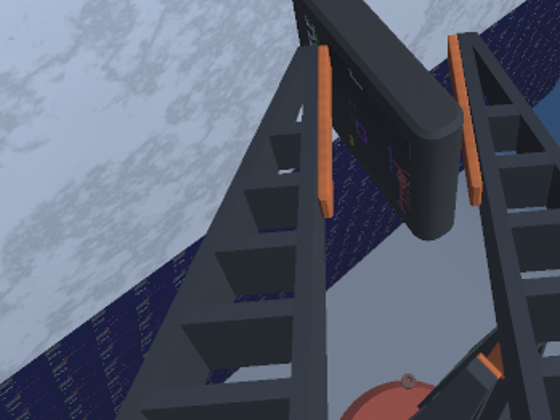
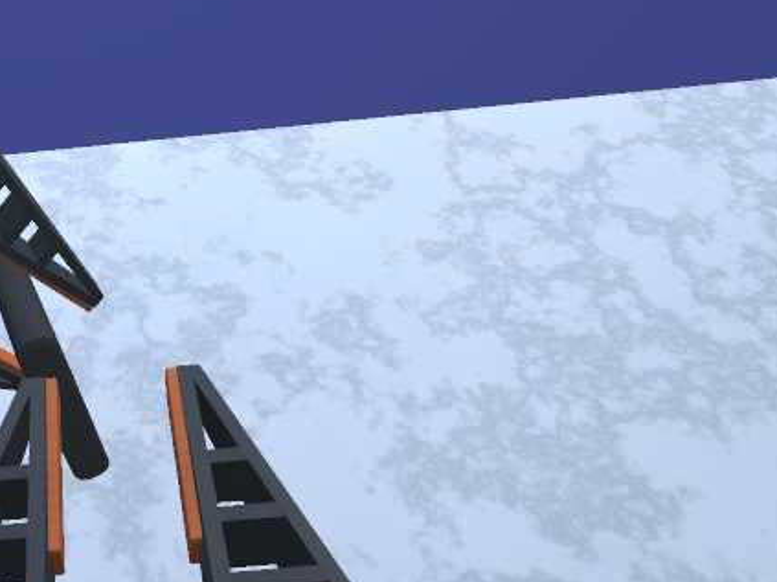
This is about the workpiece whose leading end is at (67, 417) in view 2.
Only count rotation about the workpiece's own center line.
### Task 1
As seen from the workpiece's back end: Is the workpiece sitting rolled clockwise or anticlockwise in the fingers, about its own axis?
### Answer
anticlockwise
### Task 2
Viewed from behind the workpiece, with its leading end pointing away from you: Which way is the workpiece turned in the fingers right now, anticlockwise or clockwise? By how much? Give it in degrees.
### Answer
anticlockwise, 30°
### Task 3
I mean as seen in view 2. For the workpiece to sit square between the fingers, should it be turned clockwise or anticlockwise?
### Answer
anticlockwise
